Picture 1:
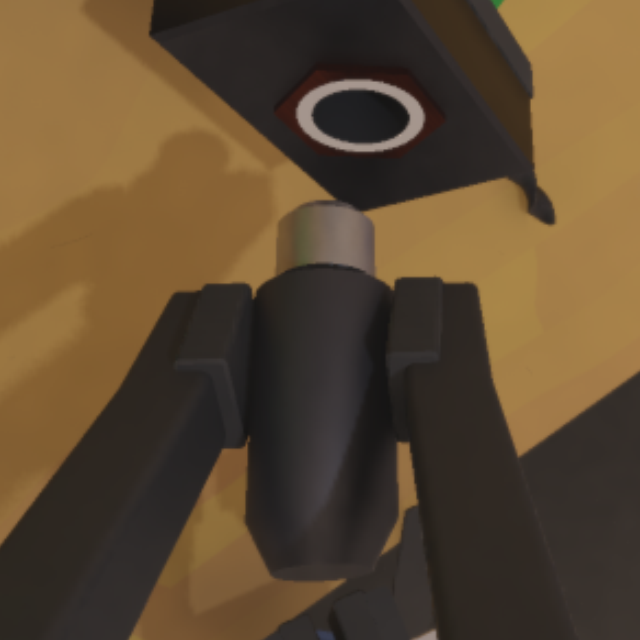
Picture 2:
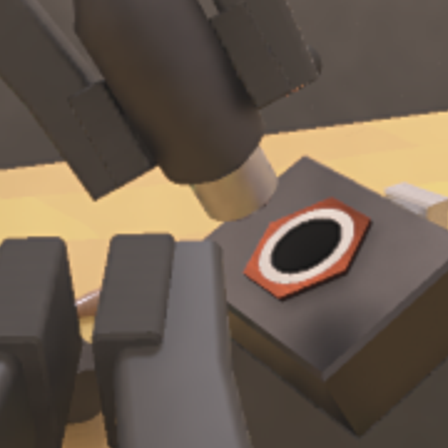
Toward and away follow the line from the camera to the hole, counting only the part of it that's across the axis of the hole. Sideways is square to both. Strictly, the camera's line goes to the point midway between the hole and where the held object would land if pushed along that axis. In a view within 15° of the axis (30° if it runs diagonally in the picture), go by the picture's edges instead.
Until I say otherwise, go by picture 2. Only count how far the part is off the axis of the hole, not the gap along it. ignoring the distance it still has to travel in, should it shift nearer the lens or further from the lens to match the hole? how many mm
further from the lens, 1.6 mm
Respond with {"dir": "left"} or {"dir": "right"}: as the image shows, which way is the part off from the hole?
{"dir": "left"}
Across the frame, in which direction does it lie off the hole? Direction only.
left
